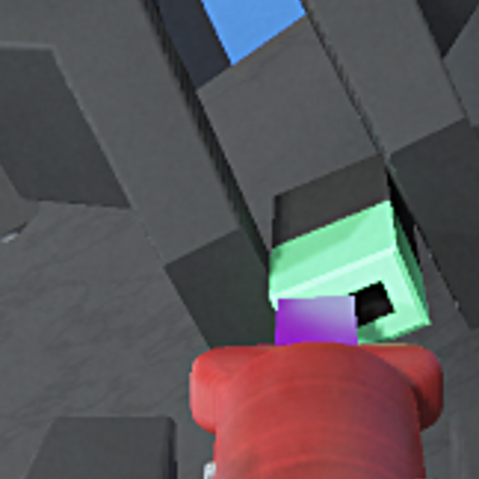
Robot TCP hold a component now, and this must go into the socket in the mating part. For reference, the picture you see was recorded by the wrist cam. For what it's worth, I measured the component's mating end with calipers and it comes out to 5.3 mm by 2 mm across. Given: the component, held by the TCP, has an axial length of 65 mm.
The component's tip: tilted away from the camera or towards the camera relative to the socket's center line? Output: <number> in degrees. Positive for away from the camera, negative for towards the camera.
0

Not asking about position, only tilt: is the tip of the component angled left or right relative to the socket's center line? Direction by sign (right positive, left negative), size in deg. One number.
0

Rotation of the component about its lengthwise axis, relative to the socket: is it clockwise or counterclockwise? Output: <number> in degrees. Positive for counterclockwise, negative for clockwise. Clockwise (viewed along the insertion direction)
-22

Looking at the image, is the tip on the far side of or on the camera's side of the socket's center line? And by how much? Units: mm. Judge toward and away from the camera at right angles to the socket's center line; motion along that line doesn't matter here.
Camera's side, 0.6 mm
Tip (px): [315, 309]
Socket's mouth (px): [349, 311]
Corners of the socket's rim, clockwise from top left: [303, 311], [382, 279], [396, 312], [317, 344]
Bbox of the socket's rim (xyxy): [303, 279, 396, 344]
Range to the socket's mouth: 19.2 cm
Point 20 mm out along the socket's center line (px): [355, 398]
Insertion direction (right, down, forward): [-0.01, -0.25, 0.97]
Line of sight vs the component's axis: 16°
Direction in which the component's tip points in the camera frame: [-0.01, -0.25, 0.97]
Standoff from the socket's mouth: 1.0 mm
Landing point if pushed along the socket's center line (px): [315, 305]
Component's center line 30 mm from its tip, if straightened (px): [318, 447]
